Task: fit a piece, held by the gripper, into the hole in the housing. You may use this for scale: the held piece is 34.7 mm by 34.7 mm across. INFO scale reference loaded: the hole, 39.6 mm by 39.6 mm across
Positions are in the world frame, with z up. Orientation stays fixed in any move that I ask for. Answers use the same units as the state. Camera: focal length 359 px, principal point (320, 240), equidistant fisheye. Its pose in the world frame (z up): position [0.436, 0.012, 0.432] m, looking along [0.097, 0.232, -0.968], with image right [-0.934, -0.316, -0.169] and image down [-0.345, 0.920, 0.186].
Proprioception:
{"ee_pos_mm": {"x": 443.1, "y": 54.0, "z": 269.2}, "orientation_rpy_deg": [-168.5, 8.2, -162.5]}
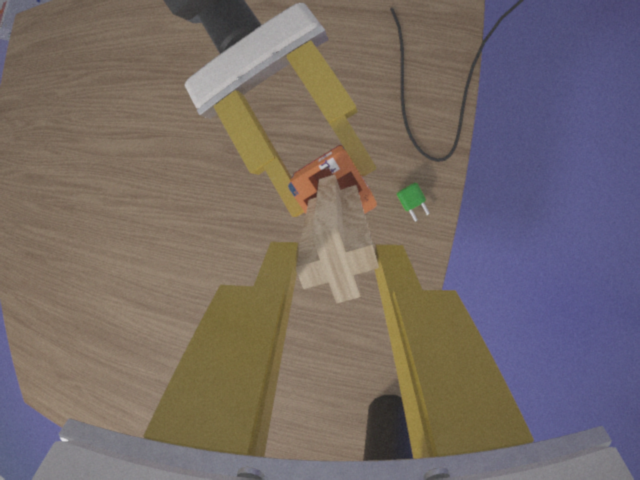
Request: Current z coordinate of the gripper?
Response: 269.2
